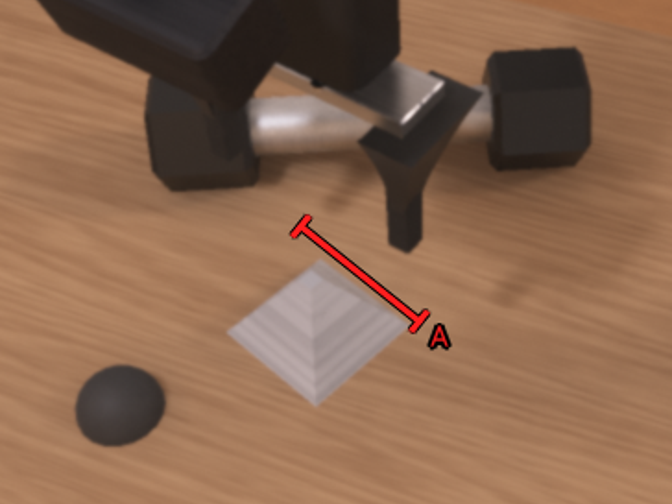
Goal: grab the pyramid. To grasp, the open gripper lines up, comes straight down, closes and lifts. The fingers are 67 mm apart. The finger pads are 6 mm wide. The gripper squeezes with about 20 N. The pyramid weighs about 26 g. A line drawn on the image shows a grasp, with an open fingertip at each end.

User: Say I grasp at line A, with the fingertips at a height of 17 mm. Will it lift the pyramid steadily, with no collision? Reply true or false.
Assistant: false
